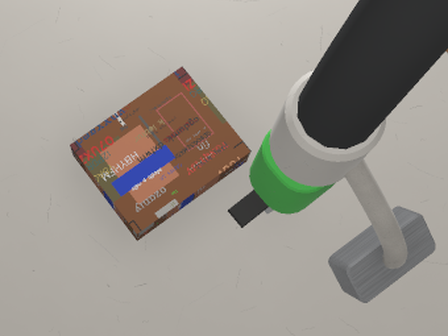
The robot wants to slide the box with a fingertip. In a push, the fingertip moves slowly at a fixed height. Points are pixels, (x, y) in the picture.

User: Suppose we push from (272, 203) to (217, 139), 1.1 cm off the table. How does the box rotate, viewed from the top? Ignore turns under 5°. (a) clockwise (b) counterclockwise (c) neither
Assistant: b
